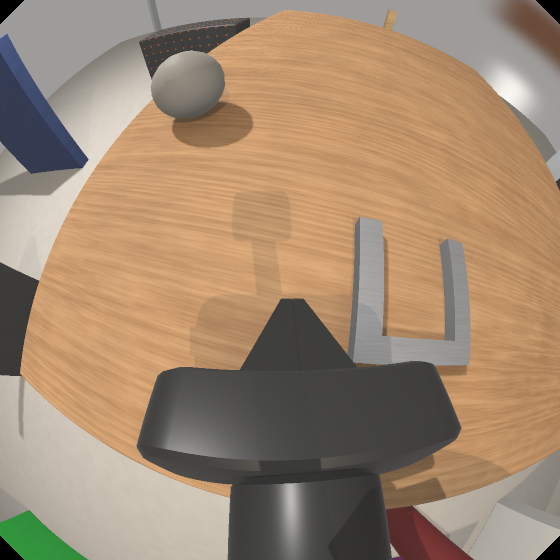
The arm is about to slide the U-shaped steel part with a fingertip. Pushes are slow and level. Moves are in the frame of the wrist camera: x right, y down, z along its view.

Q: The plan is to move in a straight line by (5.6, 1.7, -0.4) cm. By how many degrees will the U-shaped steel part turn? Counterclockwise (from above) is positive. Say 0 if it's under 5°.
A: 18
